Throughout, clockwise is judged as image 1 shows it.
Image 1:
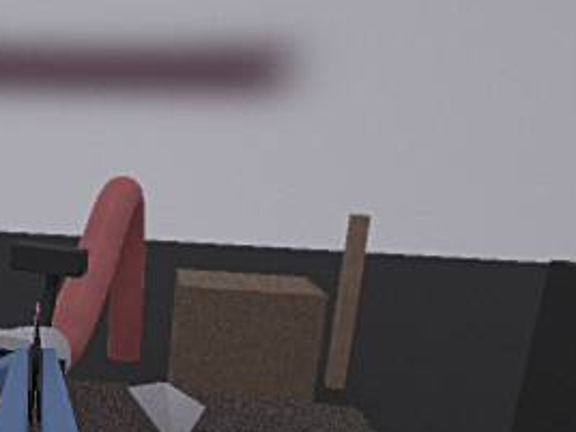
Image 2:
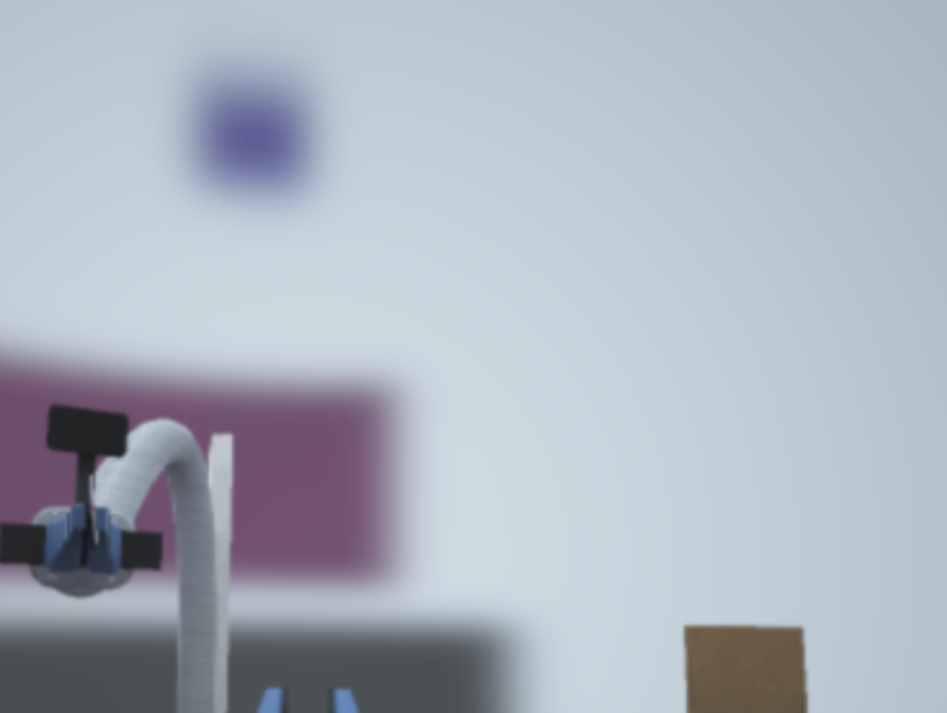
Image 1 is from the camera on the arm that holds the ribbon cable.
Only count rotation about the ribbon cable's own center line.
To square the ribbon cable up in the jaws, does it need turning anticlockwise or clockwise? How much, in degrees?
7° anticlockwise

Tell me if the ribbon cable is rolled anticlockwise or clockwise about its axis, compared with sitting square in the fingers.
Clockwise

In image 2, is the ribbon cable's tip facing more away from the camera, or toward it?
Toward
